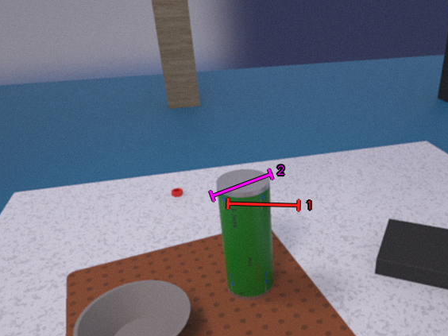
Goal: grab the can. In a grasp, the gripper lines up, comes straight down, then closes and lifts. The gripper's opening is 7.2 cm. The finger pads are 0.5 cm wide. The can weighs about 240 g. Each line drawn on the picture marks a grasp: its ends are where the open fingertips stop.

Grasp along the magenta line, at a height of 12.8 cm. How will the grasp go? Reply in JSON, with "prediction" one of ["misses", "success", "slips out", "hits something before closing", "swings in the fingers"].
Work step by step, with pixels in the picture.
Open fingertips: (212, 196) and (270, 174)
Way in: clear.
The fingers overlap it by 0.6 cm from their tips.
Width at the pads: 5.2 cm
Once gripped, the pads press on it head-on.
Weight: about 240 g
Center of mass: (247, 236), 0.2 cm horizontally from the middle of where it's gripped
The pads can hold that.
Answer: {"prediction": "success"}
